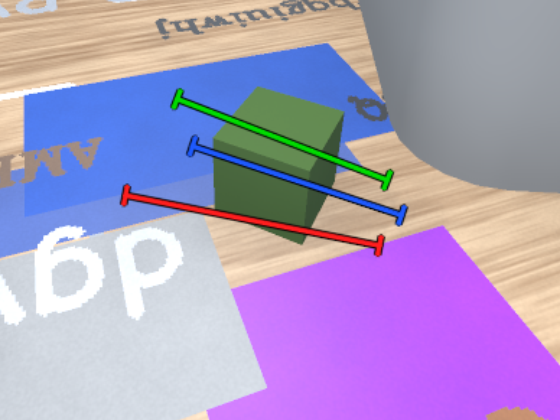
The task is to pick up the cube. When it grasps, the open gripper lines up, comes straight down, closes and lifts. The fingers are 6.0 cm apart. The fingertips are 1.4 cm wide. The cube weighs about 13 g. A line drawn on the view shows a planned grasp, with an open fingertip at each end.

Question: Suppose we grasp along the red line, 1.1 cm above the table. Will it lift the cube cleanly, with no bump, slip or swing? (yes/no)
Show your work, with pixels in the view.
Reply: Open fingertips: (125, 195) and (379, 245)
Way in: clear.
The fingers overlap it by 1.3 cm from their tips.
They only catch its edge, so the first finger pushes it aside.
Answer: no
